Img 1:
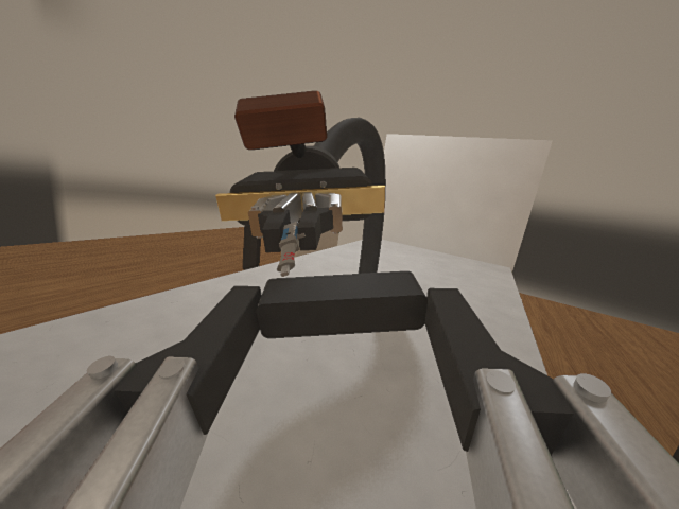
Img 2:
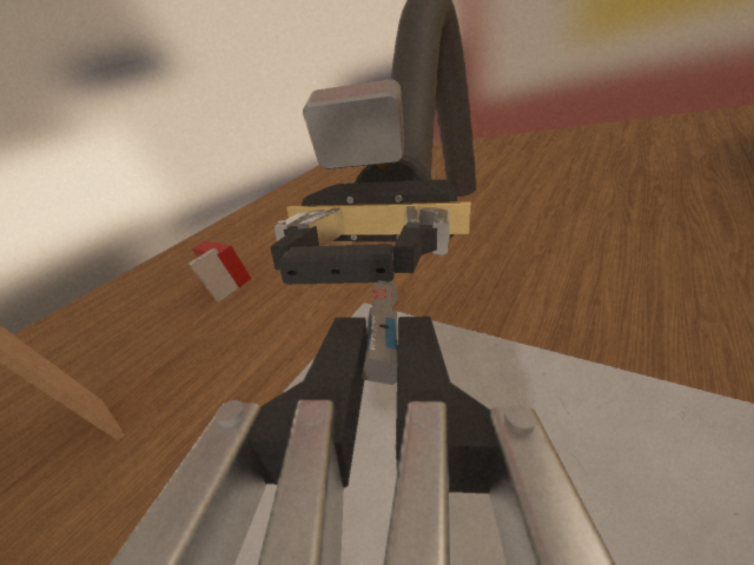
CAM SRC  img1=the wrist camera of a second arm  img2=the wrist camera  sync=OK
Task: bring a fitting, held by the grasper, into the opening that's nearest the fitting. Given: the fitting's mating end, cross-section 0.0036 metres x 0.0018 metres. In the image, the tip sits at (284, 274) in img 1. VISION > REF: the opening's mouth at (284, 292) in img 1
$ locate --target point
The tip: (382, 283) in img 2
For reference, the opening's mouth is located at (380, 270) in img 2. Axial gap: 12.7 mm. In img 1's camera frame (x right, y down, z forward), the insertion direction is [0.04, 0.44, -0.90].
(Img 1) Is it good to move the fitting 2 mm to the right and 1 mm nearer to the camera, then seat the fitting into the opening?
Not yet. Swing the fitting's rear end 3 degrees to the right, pivoting on its tip. Turn it 15 degrees anticlockwise, as seen from its rear end. Then make that move, and guide it straight in.
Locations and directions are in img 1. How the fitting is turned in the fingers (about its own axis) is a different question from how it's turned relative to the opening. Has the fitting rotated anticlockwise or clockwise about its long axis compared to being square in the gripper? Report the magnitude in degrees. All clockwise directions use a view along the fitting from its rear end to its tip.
Hard to tell from this view: somewhere between 20 degrees clockwise and 9 degrees anticlockwise. A closer look or another angle would help.
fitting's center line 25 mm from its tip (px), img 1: (289, 247)
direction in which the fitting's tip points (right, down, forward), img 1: [0.10, 0.44, -0.89]
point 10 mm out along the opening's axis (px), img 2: (378, 280)
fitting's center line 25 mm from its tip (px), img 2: (382, 316)
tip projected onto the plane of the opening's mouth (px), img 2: (384, 270)
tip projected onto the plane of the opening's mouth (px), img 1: (279, 292)
